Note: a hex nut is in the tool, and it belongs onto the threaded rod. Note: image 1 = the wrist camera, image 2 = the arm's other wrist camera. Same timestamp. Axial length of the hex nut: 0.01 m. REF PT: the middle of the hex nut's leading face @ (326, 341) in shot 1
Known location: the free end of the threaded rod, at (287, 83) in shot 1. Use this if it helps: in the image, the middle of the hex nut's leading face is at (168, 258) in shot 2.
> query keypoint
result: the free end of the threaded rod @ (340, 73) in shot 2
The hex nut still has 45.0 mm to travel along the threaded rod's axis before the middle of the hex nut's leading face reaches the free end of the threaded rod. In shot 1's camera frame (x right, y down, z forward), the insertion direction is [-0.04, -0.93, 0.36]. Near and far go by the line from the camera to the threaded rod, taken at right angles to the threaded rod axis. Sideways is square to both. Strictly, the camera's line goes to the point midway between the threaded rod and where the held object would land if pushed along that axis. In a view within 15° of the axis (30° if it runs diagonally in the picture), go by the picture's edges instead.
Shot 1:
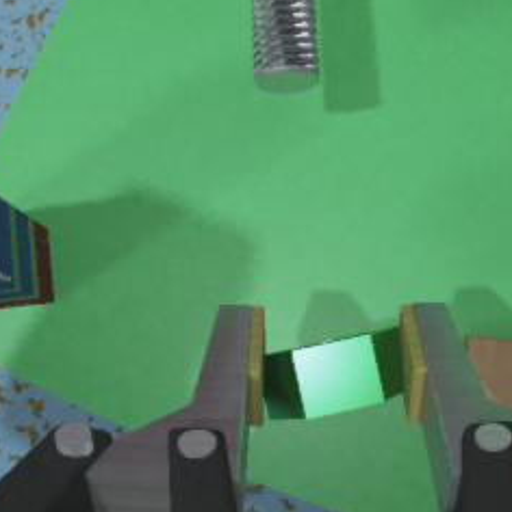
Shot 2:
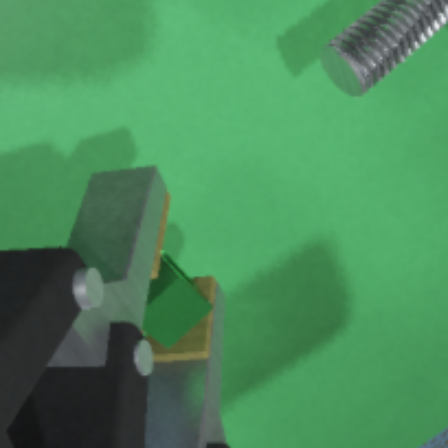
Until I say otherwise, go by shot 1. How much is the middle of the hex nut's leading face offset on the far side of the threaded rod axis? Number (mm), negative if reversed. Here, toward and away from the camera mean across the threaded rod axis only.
-5.3
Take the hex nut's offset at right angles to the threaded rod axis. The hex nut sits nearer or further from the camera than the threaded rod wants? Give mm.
Nearer, 5.3 mm.
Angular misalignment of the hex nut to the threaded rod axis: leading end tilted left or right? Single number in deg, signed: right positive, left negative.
-10
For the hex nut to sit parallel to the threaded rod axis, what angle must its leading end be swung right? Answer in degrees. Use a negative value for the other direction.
10
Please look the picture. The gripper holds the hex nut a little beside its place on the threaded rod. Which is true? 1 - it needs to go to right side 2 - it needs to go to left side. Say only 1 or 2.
2
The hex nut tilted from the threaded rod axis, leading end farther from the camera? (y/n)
No
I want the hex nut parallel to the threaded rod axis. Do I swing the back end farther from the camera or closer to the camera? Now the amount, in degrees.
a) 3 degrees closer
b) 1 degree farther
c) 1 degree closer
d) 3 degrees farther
a
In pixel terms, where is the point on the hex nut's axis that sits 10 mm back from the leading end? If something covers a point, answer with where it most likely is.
(340, 403)
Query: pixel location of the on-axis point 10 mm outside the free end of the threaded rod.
(289, 137)
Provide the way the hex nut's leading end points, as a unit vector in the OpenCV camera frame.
[-0.20, -0.93, 0.32]
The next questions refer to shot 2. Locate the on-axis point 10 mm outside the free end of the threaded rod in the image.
(299, 105)
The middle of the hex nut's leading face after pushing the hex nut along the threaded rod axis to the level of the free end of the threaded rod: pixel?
(365, 101)
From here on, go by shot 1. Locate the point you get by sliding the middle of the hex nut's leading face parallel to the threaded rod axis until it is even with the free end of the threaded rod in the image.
(312, 70)
